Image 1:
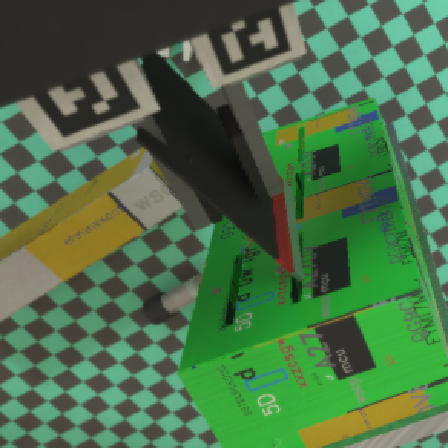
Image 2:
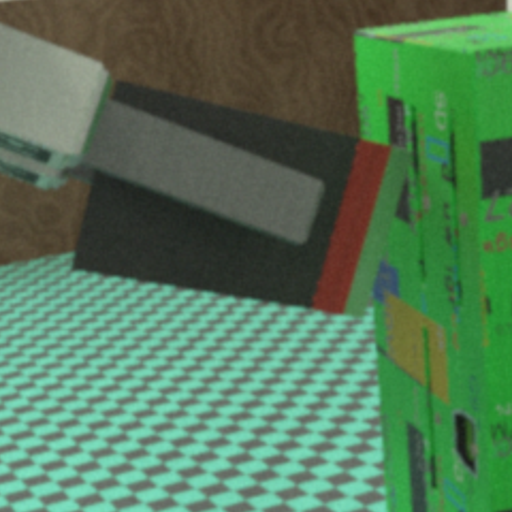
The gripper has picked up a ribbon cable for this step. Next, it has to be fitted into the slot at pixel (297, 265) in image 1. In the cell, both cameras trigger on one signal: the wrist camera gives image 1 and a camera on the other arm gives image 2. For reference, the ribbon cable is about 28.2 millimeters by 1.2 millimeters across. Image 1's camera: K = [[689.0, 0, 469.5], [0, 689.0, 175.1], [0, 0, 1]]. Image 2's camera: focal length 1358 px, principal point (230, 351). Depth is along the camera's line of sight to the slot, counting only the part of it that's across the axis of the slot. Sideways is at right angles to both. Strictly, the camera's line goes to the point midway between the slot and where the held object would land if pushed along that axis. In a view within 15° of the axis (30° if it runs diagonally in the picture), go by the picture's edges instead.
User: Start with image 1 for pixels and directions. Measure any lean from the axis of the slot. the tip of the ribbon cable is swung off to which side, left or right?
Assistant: right
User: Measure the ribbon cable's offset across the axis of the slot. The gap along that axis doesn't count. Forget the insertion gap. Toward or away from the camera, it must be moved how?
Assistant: Toward the camera
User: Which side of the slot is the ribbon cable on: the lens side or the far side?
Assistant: the far side
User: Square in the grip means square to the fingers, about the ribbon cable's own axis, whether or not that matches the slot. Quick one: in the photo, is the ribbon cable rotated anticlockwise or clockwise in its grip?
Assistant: It's rotated clockwise in its grip.
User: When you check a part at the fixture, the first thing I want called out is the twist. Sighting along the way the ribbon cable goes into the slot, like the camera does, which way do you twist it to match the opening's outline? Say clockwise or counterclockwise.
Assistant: counterclockwise
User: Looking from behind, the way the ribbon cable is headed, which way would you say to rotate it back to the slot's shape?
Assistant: Counterclockwise.
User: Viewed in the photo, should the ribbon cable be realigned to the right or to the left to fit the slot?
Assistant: Left
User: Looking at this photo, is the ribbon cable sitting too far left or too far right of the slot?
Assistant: It's sitting too far right.
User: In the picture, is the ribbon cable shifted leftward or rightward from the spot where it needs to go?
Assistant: It's shifted rightward.
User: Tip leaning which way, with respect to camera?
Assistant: Away from the camera.
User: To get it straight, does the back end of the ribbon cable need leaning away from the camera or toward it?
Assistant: Away from the camera
